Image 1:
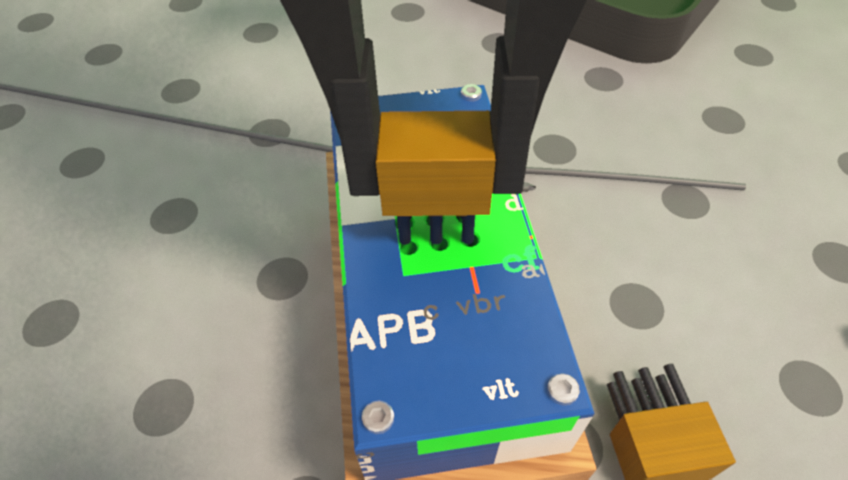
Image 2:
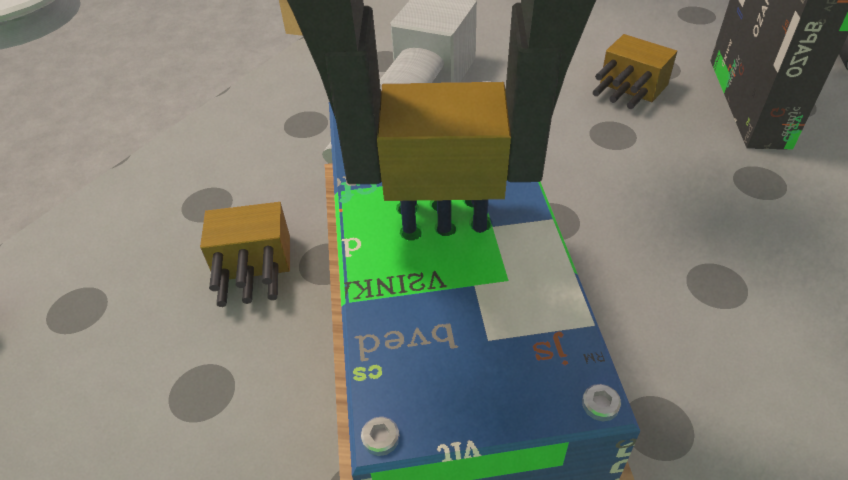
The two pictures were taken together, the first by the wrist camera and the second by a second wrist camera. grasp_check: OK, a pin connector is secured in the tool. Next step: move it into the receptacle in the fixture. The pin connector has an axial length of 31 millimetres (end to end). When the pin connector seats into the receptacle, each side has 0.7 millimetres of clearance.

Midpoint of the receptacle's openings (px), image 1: (437, 230)
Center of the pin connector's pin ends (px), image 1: (436, 228)
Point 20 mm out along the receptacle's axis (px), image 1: (437, 177)
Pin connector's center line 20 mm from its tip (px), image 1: (435, 171)
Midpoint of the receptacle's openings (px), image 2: (443, 215)
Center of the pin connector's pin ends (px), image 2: (444, 214)
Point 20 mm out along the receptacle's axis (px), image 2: (441, 147)
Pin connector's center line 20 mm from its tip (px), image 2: (443, 150)
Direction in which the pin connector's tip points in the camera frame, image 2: [0.02, 0.65, 0.76]
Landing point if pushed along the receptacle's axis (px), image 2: (444, 216)
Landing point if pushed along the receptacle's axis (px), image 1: (436, 229)

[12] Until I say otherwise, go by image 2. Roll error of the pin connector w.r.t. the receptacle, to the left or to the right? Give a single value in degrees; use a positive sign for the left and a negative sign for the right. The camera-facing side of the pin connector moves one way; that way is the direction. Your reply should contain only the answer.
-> +8.7

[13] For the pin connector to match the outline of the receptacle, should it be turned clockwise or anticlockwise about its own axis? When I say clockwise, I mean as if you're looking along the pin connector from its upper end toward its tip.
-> Anticlockwise

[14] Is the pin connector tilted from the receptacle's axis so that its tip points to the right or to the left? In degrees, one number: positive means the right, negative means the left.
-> -0.5

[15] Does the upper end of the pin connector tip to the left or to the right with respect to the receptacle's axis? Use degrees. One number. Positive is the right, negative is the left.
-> +0.5

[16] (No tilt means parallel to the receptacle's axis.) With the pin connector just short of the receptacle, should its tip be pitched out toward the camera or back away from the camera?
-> Out toward the camera

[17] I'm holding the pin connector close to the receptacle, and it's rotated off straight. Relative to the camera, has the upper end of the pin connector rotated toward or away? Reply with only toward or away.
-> toward

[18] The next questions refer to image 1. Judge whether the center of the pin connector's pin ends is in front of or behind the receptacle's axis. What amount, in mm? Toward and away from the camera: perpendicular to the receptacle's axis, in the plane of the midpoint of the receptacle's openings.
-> 0.4 mm behind

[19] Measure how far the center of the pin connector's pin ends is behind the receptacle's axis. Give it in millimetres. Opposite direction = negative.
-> +0.4

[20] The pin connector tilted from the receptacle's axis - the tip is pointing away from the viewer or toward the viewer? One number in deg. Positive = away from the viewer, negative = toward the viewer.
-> -3.3

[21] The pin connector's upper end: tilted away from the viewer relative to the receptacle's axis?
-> Yes
